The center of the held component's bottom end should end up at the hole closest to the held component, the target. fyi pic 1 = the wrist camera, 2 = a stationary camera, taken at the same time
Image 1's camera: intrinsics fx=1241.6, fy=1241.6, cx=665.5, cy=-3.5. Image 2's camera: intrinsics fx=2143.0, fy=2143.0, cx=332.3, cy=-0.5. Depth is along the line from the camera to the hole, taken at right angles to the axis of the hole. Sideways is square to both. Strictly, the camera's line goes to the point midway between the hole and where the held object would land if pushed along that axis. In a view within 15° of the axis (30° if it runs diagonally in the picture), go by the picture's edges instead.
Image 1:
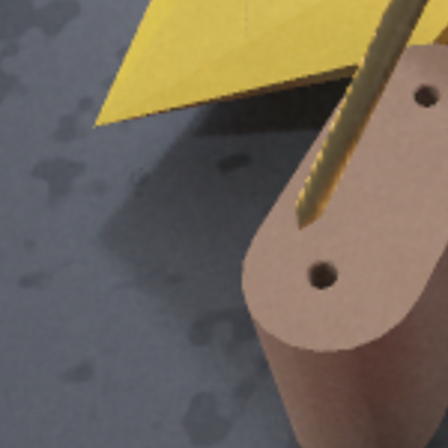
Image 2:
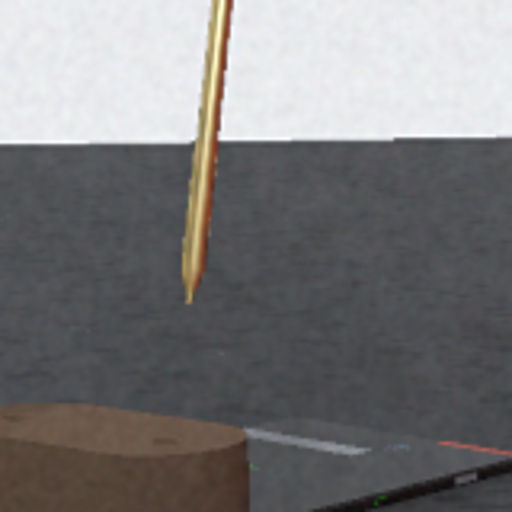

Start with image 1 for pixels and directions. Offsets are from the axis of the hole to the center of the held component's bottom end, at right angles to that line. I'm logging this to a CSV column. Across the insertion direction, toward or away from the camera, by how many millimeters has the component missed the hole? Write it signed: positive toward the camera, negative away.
2.8

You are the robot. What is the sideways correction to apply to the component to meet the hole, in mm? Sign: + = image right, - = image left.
+0.9 mm

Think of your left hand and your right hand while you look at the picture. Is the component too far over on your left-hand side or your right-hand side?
It's too far over on the left-hand side.

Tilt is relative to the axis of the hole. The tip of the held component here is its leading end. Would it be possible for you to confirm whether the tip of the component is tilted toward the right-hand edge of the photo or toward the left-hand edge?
It is tilted toward the left-hand edge.

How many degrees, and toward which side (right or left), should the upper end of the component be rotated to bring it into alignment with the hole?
19° to the left

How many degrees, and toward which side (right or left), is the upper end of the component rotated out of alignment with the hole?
19° to the right
